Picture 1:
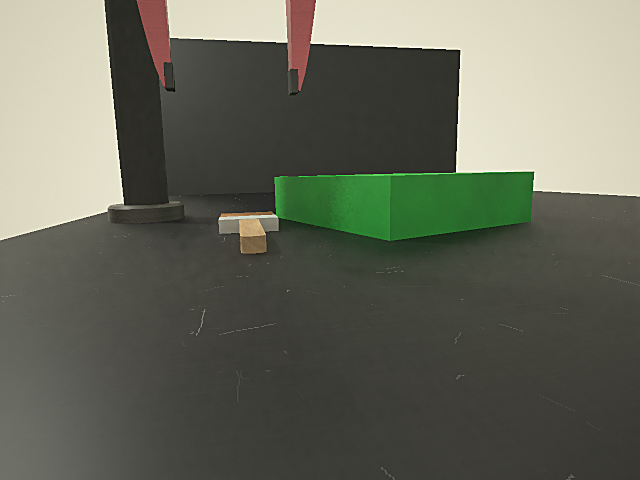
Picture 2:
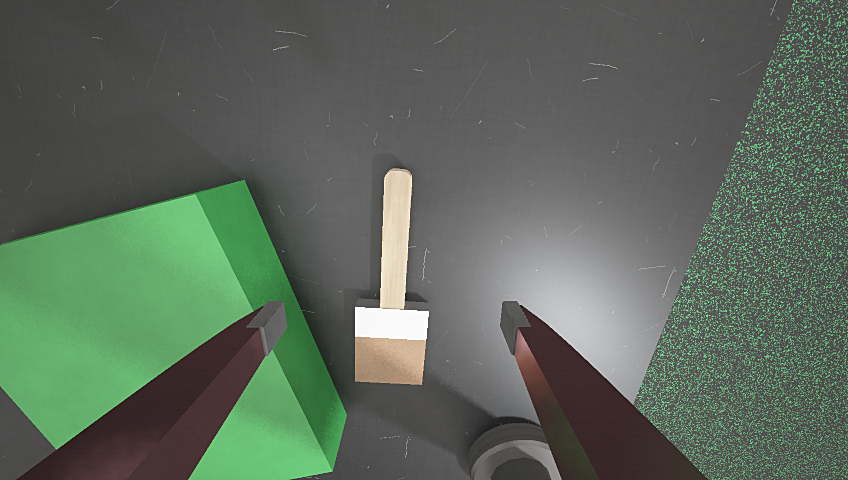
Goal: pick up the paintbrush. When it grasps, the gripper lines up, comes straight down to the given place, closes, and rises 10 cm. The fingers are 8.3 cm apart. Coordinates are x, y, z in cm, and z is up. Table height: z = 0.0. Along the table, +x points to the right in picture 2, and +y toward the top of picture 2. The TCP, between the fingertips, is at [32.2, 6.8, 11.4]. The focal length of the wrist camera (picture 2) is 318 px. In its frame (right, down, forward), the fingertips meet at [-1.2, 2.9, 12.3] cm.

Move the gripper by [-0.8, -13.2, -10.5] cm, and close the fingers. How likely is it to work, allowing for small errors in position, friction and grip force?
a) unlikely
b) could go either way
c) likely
b

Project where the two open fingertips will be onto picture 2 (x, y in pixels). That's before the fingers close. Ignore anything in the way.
[349, 380] and [448, 380]

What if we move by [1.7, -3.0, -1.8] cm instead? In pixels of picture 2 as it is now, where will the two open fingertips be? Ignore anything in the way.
[346, 348] and [522, 347]

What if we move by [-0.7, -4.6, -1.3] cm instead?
[296, 383] and [471, 382]

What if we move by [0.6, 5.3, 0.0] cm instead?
[280, 174] and [531, 175]

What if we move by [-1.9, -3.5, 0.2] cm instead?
[251, 388] and [450, 387]
